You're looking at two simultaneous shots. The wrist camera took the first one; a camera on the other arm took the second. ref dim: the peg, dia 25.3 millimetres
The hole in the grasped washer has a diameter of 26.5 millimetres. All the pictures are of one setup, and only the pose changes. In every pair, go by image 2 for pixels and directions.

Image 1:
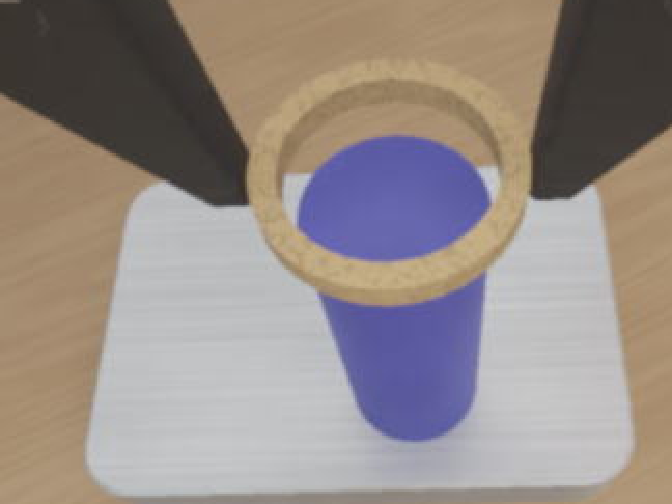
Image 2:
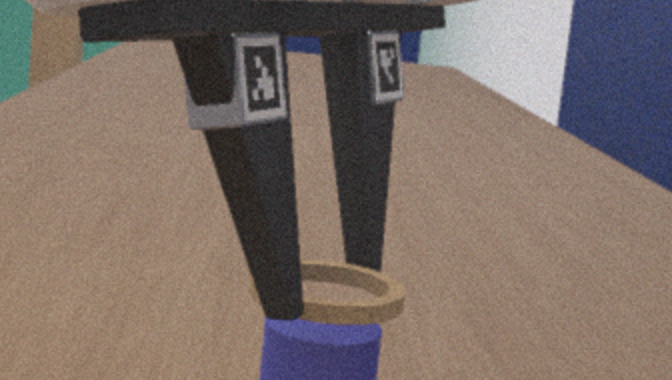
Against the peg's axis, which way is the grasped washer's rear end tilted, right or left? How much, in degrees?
0.0°
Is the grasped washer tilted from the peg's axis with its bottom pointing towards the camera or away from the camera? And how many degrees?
0.0°
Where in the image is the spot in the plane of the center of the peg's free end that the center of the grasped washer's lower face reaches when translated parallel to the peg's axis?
(323, 323)
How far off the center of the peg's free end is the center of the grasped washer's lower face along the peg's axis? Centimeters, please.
0.55 cm

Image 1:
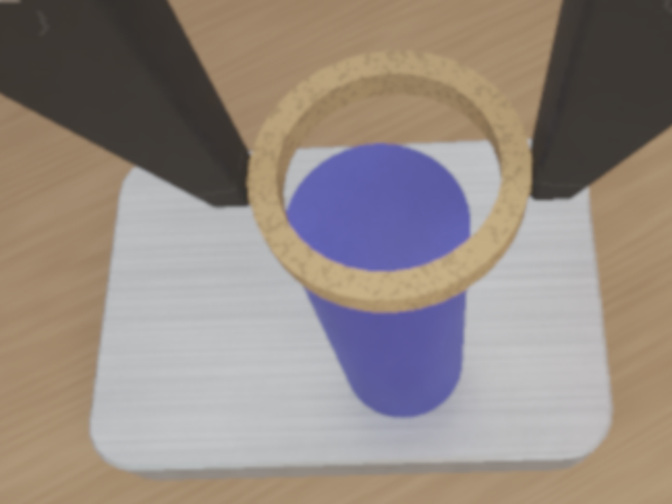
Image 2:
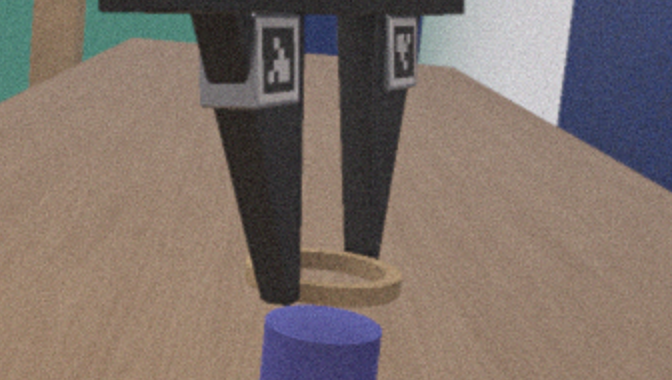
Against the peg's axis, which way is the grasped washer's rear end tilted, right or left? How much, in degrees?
0.1° left
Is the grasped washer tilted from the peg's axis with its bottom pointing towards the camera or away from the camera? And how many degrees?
1.9° towards
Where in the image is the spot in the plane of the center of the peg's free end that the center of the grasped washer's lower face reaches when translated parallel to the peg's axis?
(317, 326)
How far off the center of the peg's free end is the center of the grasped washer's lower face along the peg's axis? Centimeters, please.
0.93 cm
